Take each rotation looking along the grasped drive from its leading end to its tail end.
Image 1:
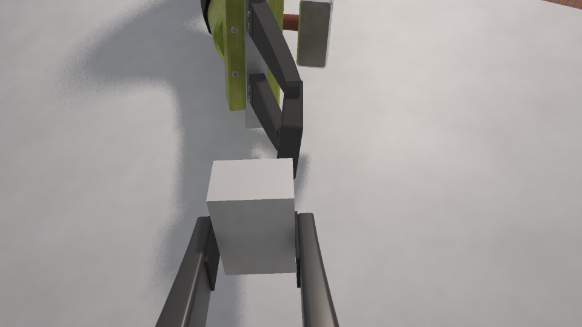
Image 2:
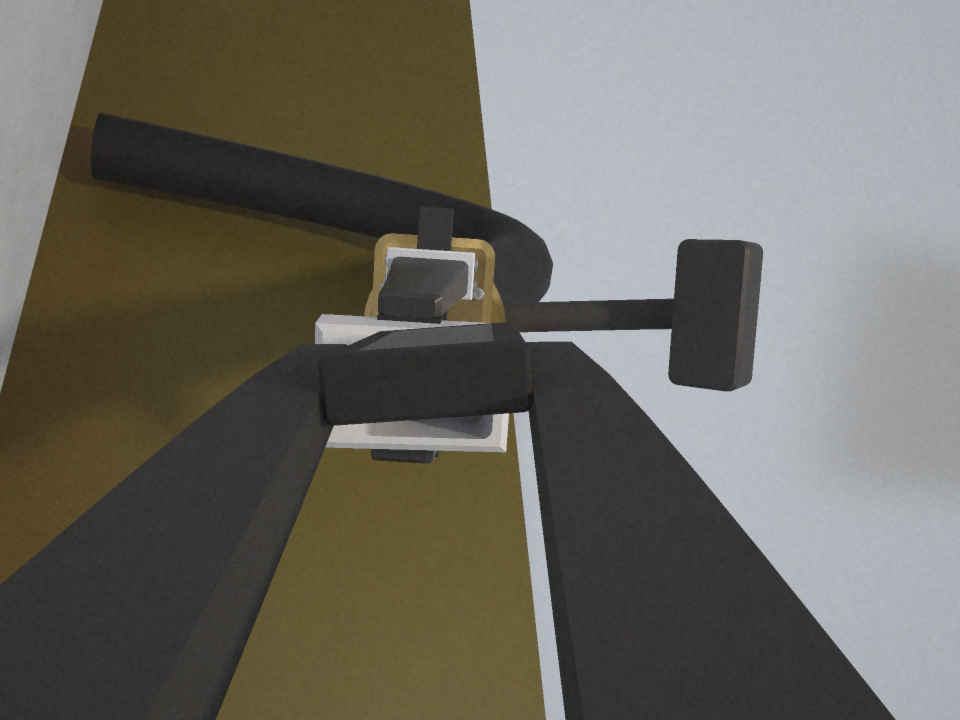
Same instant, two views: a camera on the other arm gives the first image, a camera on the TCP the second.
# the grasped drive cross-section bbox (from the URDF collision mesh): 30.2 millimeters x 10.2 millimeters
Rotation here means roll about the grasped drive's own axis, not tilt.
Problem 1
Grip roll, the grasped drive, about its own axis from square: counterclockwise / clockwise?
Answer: Clockwise
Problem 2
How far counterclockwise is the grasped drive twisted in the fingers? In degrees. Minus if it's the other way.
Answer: -3
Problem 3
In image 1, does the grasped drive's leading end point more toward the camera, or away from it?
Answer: Toward
